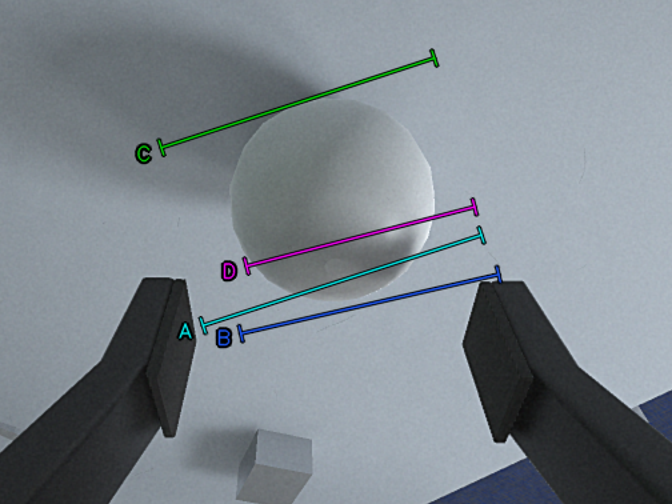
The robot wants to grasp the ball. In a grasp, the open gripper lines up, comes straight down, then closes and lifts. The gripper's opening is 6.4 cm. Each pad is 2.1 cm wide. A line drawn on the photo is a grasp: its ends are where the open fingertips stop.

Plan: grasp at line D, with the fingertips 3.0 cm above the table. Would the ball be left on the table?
No
